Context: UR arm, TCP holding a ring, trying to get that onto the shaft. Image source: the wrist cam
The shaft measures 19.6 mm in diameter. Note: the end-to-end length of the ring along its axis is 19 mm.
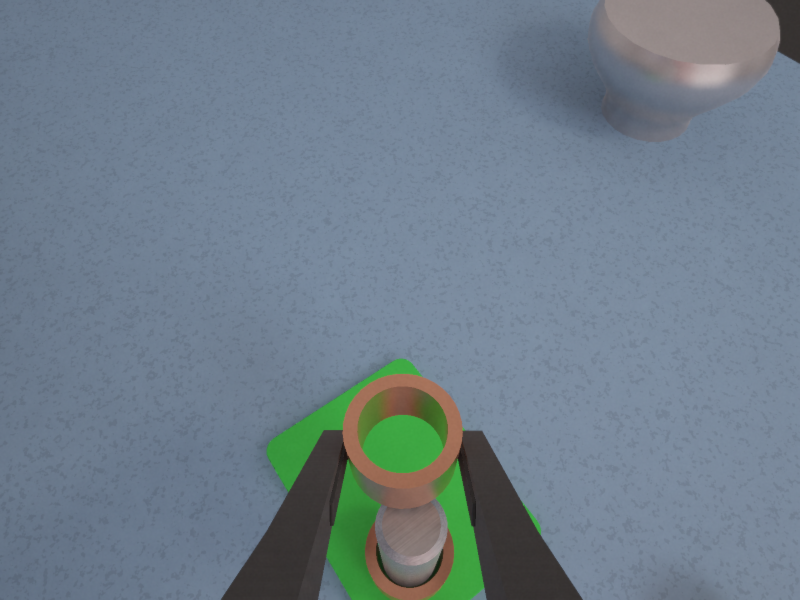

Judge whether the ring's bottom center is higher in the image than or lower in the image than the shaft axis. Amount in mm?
higher, 18.4 mm
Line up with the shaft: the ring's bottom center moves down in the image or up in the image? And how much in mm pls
down, 18.4 mm
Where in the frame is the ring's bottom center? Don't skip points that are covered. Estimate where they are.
(402,453)
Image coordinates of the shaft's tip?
(411,524)
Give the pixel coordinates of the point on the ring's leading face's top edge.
(402,403)
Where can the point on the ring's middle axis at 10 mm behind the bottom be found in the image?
(402,440)
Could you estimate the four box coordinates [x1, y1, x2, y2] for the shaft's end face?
[382, 494, 440, 556]
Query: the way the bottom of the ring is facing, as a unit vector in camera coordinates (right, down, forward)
[0.01, 0.56, 0.83]
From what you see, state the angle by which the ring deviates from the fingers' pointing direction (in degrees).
45°
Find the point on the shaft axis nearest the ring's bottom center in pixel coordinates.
(411,523)
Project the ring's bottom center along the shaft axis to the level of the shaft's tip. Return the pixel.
(402,455)
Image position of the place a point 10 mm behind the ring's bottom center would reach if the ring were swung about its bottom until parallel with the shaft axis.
(402,442)
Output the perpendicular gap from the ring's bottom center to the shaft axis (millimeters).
18.6 mm
